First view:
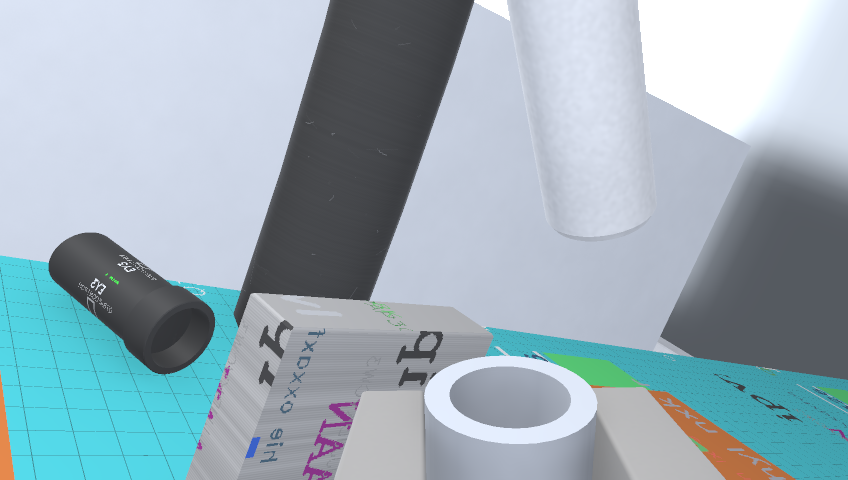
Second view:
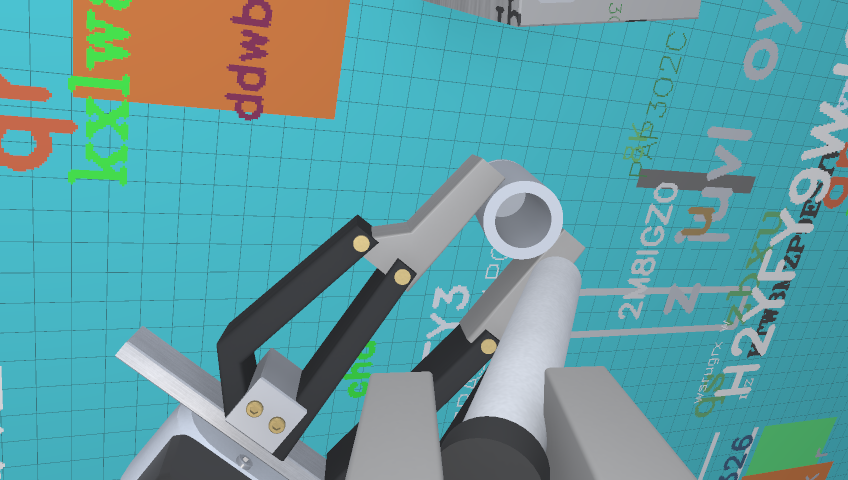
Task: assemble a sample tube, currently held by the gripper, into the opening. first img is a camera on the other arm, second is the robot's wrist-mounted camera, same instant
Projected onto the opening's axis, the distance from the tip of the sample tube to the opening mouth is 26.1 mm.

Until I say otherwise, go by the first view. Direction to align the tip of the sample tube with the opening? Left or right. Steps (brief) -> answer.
Tip at (600,215), opening at (509,394)
Gap along the axis ≈ 26.1 mm
Pushed straight in, it lands at (588,411)
Its miss has a component of 79.0 px right
Scale that way ≈ 7.76 px/mm
Offset = 79.0 / 7.76 = 10.2 mm
Answer: left

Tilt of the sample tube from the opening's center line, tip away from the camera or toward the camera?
away

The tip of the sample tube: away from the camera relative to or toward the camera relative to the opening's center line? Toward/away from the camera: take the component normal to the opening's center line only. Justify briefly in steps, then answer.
The first view: tip at (600,215), opening at (509,394)
The second view: tip at (556,279), opening at (523,220)
Let g be the gap along the axis, d the offset away from the first view's camera, and s the offset to the right in the first view
s ≈ 10.2 mm
In the first view it looks 21.1 mm out along the axis: 0.87 g + 0.5 d - 0.03 s = 21.1
In the second view it looks -2.7 mm across the axis (right is positive): 1.0 d - 0.01 s = -2.7
Solving: g = 26.1 mm, d = -2.6 mm
Answer: toward
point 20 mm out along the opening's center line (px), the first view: (513,253)
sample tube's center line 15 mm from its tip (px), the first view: (584,94)
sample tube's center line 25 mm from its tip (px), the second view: (545,311)
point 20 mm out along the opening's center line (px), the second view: (536,237)
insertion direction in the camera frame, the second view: [-0.03, -0.24, 0.97]
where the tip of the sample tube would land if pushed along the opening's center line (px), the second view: (536,253)

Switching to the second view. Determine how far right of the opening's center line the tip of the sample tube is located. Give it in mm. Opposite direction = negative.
+4.3
